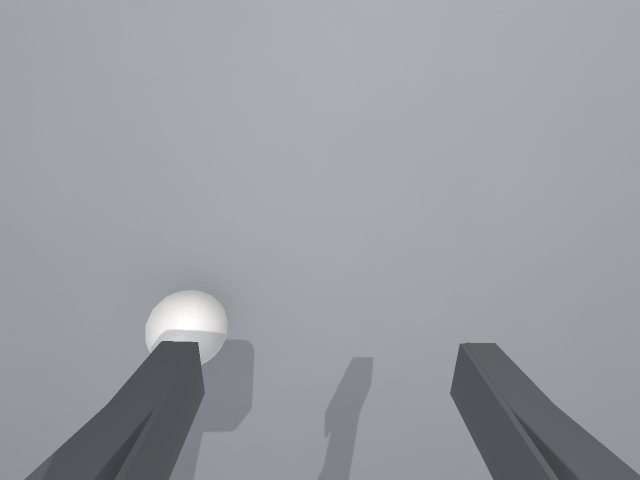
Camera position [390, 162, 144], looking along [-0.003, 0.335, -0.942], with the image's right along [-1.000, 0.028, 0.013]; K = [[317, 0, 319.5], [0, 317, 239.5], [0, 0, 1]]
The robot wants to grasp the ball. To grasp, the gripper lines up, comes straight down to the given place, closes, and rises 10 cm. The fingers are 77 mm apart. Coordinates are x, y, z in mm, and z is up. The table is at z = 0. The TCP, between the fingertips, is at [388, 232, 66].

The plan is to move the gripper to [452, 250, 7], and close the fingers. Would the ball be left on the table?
No

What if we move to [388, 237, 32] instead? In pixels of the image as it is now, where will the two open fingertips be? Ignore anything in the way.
[231, 318] and [419, 319]

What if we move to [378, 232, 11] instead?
[262, 283] and [426, 285]

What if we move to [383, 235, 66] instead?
[218, 376] and [467, 377]
